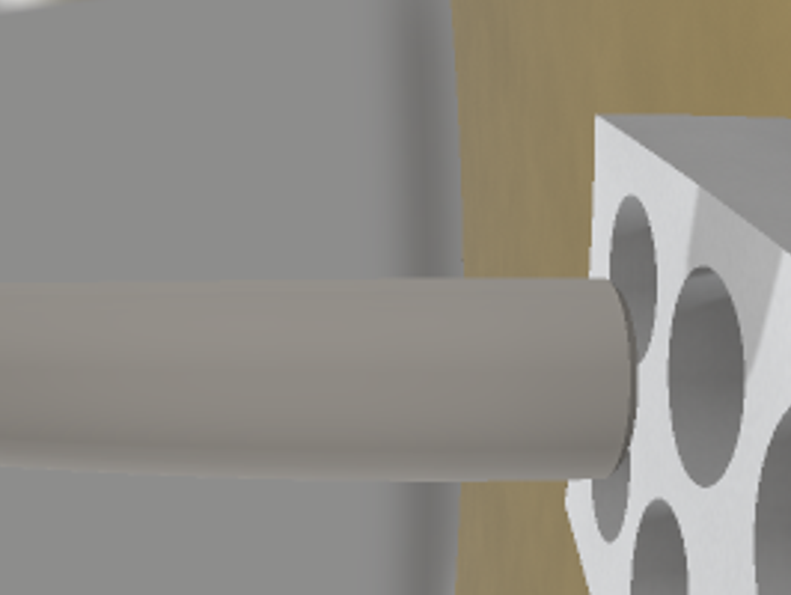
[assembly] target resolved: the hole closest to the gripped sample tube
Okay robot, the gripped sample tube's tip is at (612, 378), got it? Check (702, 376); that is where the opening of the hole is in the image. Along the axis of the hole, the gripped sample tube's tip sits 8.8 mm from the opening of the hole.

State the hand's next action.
It's lined up and straight, so slide it straight in.
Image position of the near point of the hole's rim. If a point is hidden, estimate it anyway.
(744, 375)
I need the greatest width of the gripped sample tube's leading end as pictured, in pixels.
180 px
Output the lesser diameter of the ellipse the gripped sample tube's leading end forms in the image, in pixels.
47 px
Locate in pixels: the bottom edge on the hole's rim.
(700, 486)
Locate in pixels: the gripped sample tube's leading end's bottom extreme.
(611, 468)
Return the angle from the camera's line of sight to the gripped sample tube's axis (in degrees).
74°
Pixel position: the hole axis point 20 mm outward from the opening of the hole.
(493, 382)
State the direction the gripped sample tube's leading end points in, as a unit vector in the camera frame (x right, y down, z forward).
[0.98, -0.01, -0.22]
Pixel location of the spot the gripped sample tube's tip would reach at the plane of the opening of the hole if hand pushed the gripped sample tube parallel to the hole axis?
(701, 375)
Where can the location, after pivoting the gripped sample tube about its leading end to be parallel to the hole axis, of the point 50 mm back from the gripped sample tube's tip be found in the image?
(73, 381)
